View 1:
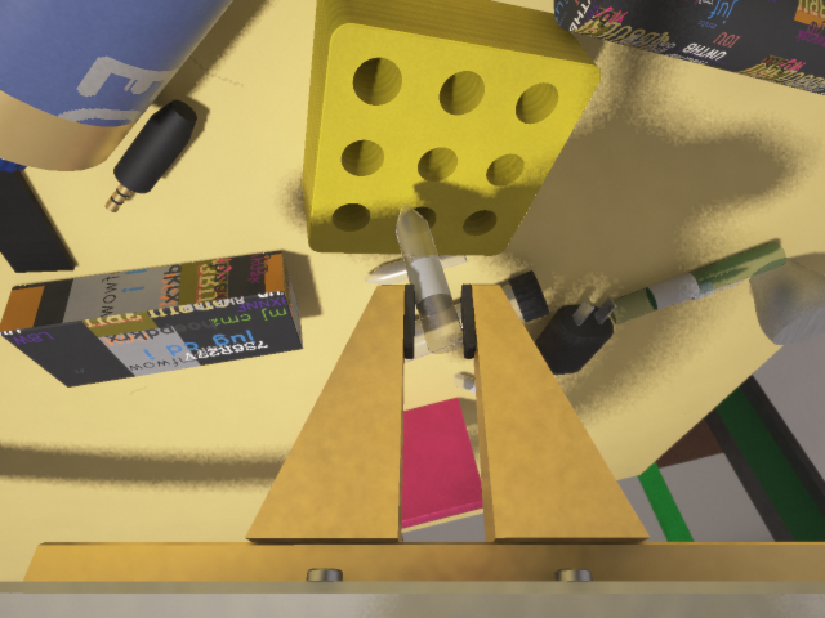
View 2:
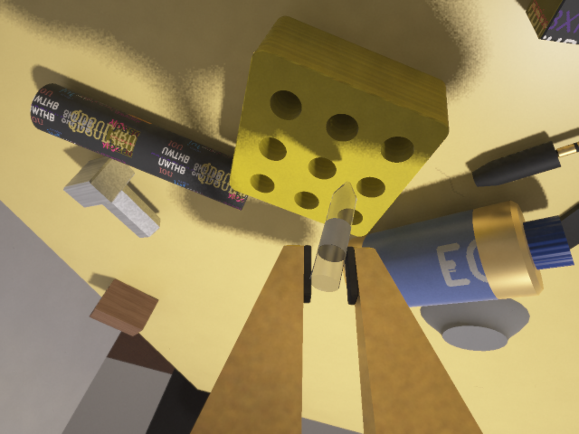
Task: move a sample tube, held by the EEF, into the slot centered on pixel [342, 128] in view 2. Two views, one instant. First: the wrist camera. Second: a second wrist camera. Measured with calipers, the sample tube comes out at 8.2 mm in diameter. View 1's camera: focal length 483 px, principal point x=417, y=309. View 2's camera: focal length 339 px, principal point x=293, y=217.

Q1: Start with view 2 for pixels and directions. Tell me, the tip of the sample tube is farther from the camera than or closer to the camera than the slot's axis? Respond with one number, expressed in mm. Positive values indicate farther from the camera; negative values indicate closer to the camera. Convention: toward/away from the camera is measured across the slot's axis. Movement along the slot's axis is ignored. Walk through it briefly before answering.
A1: View 2: tip at x=347, y=183, slot at x=342, y=128
View 1: tip at x=405, y=206, slot at x=418, y=220
Let g be the gap along the axis, d the offset away from view 2's camera, and s the offset to the right in view 2
s ≈ 6.0 mm
In view 2 it looks 17.5 mm out along the axis: 0.58 g + 0.81 d - 0.04 s = 17.5
In view 1 it looks -4.4 mm out along the axis: 0.72 g - 0.67 d - 0.17 s = -4.4
Solving: g = 9.4 mm, d = 15.2 mm
Answer: 15.2

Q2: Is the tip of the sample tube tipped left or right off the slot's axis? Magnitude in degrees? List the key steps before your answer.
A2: Tip at x=347, y=183
30 mm back along its center line: x=331, y=252
If it were straight, that would be at x=333, y=254
The difference has a component of 2.2 px left
At about 3.49 px/mm, that's 2.2 / 3.49 = 0.6 mm
Its back end leans asin(0.6 / 30) = 1° that way, so its tip points right
Answer: Right, 1°

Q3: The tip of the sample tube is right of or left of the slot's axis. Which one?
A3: Right

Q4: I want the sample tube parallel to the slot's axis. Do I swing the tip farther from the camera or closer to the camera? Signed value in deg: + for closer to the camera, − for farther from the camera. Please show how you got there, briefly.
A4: Tip at x=347, y=183
30 mm back along its center line: x=331, y=252
If it were straight, that would be at x=333, y=254
The difference has a component of 2.1 px closer to the camera
At about 1.95 px/mm, that's 2.1 / 1.95 = 1.1 mm
Its back end leans asin(1.1 / 30) = 2° that way, so its tip points farther from the camera
Answer: 2
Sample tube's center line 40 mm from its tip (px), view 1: x=445, y=341
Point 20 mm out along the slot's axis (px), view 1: x=434, y=272
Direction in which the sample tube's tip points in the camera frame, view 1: [-0.23, -0.82, 0.53]
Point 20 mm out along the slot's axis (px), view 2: x=331, y=168
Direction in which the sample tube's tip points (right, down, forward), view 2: [0.26, -0.72, 0.64]
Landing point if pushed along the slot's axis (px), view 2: x=351, y=165
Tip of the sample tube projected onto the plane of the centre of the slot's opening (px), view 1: x=398, y=182

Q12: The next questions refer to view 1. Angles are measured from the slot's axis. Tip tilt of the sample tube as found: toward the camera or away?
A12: As found, the tip is tilted 2° toward the camera.

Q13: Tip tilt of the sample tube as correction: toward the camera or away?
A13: As correction, the tip should be tilted 2° away from the camera.
